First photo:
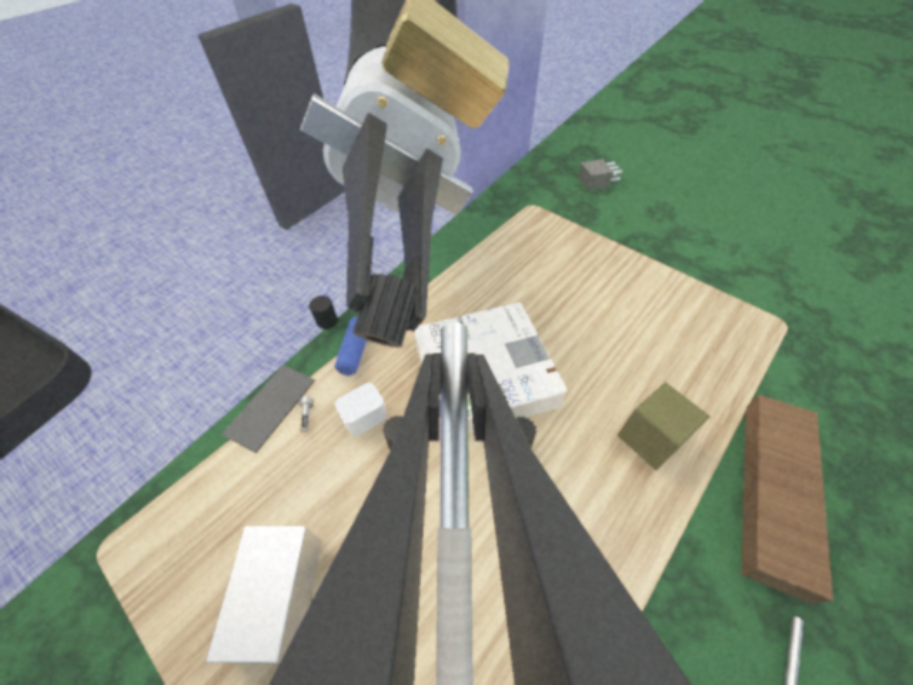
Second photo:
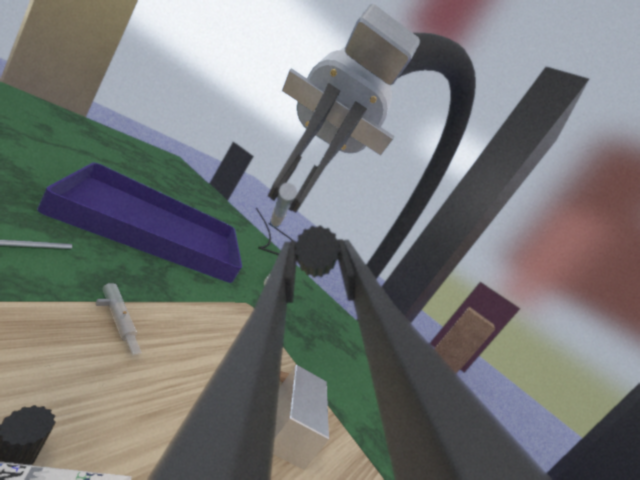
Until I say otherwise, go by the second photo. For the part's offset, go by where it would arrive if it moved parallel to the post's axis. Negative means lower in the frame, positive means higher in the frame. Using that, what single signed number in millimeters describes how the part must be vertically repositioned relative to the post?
+31 mm
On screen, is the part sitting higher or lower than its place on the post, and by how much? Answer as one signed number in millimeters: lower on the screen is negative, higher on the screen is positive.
-31 mm
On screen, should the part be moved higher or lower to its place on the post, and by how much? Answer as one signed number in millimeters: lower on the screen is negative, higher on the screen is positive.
+31 mm
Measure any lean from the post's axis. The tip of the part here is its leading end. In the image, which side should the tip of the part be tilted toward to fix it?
Left
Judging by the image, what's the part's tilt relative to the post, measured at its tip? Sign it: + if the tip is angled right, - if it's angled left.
9.9°
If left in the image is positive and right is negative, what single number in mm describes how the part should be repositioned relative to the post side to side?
+13 mm
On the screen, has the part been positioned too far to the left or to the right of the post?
It has been positioned too far to the right.
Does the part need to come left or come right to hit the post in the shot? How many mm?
Left, 13 mm
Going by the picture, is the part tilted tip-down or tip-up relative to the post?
tip-down
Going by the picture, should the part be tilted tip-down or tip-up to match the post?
tip-up
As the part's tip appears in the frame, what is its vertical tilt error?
Tip tilted down
